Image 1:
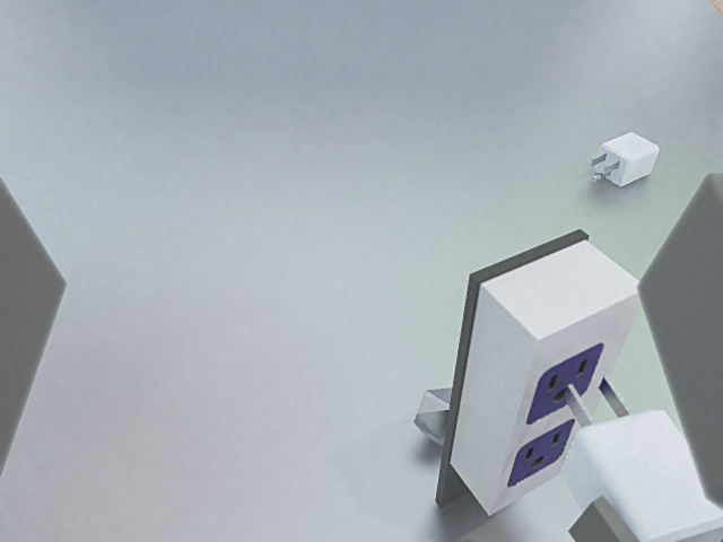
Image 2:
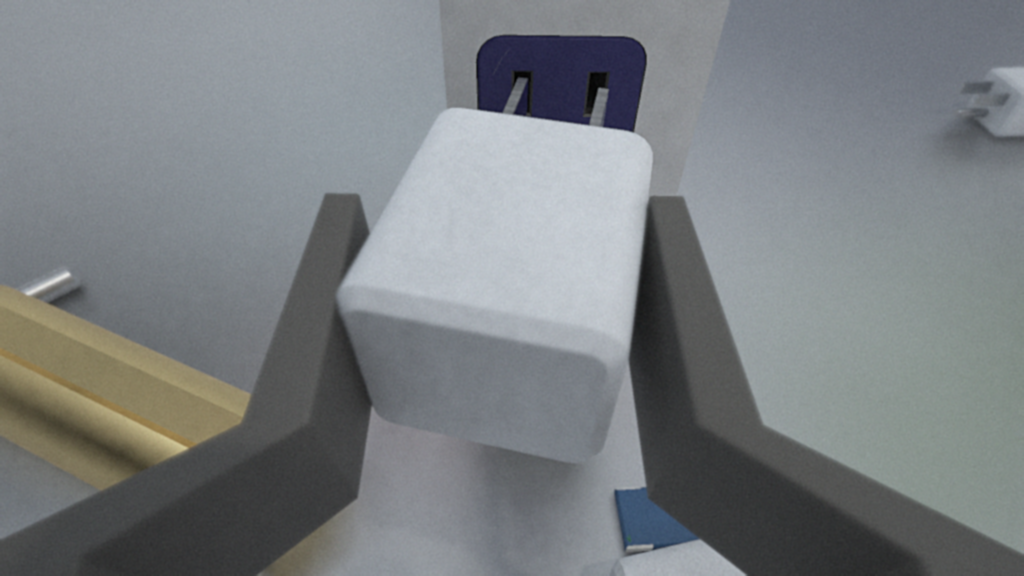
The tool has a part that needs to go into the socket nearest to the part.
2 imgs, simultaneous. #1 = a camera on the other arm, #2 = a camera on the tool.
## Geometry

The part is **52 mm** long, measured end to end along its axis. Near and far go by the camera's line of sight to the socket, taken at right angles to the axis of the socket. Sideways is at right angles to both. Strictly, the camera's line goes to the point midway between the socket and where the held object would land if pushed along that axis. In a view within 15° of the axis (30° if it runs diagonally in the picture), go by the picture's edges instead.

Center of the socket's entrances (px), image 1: (564,384)
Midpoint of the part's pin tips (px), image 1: (580,394)
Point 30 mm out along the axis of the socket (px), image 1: (633,454)
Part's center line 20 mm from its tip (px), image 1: (614,447)
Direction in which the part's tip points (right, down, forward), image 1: [-0.27, -0.67, 0.69]
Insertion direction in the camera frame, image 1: [-0.49, -0.59, 0.65]
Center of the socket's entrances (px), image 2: (556,121)
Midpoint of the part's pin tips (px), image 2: (559,128)
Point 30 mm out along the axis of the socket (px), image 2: (569,233)
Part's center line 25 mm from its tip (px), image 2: (528,228)
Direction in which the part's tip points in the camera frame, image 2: [0.23, -0.73, 0.64]
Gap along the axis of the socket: 7 mm
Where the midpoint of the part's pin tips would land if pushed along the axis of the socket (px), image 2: (557,107)
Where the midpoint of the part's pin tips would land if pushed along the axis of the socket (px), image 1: (566,379)
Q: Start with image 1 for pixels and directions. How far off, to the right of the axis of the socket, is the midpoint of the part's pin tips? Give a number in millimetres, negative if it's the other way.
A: +2
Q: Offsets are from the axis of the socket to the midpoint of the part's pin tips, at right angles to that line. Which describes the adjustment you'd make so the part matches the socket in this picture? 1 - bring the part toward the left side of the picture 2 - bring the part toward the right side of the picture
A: 1
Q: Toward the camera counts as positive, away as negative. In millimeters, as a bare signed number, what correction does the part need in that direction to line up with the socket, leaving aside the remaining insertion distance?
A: -2
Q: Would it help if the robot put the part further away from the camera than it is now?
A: Yes
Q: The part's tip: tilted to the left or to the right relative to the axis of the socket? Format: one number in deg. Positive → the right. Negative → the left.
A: +12.0
